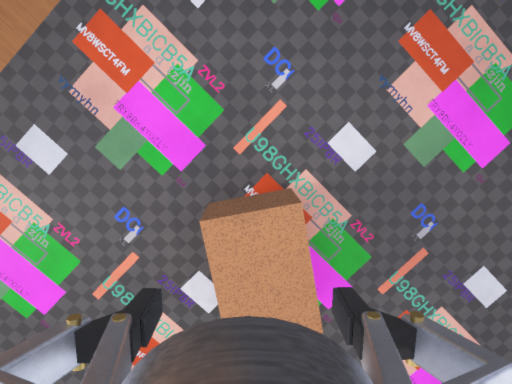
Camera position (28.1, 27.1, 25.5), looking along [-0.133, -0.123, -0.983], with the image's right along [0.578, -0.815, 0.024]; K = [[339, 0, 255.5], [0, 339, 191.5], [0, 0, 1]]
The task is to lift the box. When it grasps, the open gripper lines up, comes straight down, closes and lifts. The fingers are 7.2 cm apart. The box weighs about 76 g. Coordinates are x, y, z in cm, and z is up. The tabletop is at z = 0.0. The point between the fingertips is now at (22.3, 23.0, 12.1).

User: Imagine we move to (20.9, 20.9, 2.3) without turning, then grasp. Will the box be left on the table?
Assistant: No.

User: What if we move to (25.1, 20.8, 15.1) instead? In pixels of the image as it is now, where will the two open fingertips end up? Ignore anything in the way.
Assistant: (242, 314) and (456, 312)

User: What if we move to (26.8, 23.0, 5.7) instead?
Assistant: (230, 188) and (351, 188)
